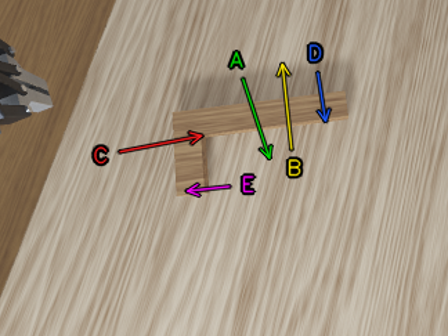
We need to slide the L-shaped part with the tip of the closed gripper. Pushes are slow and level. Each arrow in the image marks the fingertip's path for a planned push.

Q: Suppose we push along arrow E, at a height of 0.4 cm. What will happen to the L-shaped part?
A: It slides, and turns clockwise by about 10° (seen from above).
